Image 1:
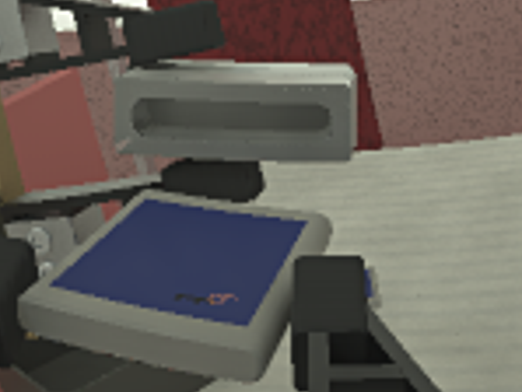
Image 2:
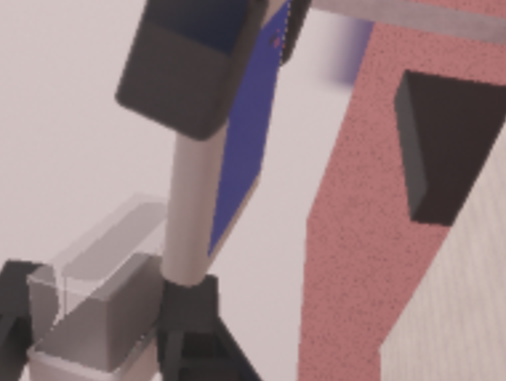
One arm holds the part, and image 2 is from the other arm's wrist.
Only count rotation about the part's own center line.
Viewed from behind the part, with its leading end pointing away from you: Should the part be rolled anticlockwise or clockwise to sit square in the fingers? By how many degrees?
2.0° anticlockwise
